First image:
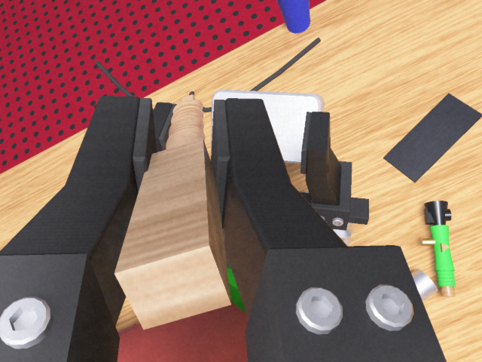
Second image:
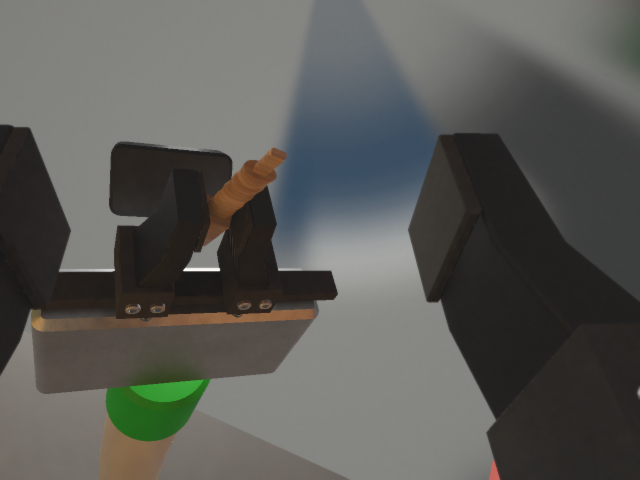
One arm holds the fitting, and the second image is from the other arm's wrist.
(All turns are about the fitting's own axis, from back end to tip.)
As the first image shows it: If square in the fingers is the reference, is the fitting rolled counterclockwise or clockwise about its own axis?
counterclockwise
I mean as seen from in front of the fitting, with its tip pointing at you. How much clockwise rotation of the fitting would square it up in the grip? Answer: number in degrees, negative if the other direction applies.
-18
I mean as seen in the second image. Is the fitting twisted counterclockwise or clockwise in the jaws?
clockwise
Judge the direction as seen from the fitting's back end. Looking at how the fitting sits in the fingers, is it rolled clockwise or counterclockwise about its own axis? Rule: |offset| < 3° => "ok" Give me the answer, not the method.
counterclockwise
